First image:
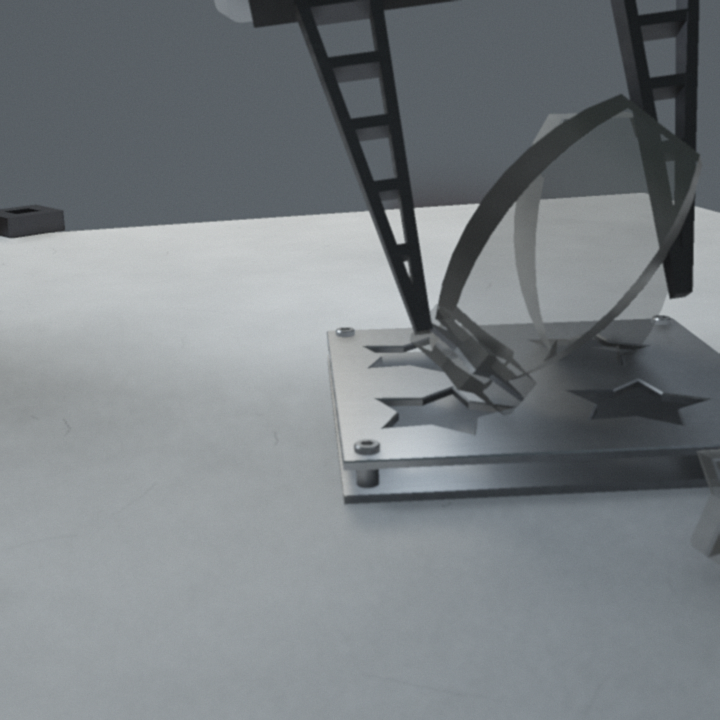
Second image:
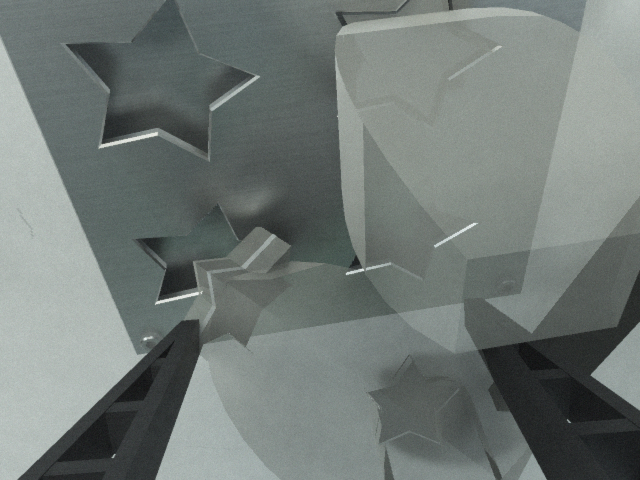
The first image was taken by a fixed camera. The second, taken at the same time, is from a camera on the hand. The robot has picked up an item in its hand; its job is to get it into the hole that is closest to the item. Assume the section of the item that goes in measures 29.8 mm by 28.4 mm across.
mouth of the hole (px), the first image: [439, 410]
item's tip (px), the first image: [457, 373]
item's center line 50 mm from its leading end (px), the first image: [598, 206]
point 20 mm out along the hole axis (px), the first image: [439, 328]
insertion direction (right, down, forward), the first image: [0.02, 0.96, 0.29]
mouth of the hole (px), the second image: [207, 263]
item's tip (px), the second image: [226, 285]
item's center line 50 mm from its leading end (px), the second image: [404, 414]
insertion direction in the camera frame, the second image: [-0.16, -0.66, 0.73]
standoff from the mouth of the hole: 8.7 mm
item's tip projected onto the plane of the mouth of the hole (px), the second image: [225, 259]
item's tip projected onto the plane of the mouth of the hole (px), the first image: [457, 408]
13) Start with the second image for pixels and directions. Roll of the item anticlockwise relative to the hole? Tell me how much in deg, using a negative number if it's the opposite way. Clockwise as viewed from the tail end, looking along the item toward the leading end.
-28
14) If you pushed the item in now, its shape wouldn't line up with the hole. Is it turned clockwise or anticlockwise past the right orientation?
It's turned clockwise past it.
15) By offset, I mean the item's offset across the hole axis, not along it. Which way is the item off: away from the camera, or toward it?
toward
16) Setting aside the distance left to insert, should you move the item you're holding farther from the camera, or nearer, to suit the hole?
Farther
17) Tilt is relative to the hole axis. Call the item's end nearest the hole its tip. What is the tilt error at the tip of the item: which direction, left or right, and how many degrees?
Left, 39°
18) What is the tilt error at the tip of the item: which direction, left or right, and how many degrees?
Left, 39°
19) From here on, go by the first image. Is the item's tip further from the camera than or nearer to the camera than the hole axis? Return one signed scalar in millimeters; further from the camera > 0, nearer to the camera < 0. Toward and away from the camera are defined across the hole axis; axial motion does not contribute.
1.1
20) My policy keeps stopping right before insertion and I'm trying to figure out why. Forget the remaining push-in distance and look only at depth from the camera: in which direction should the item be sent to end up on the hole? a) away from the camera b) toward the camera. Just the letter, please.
b
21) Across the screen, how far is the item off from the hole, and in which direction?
4.1 mm to the right
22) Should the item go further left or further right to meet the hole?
left
